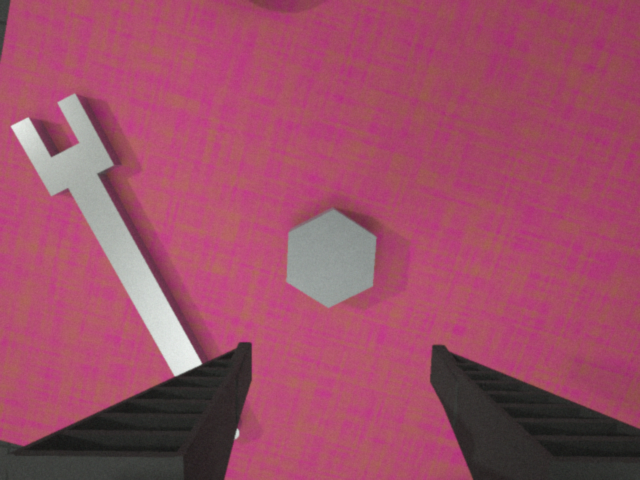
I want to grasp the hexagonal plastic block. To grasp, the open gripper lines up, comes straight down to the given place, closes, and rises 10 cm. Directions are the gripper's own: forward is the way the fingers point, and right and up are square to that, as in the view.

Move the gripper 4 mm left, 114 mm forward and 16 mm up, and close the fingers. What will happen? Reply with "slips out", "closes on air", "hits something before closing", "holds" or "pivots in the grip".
holds

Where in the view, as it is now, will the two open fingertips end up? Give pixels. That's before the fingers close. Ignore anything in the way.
(273, 257) and (379, 259)

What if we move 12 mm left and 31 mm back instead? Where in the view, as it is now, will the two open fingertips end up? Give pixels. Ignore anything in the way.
(195, 406) and (416, 408)

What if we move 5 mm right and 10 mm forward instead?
(269, 350) and (436, 352)
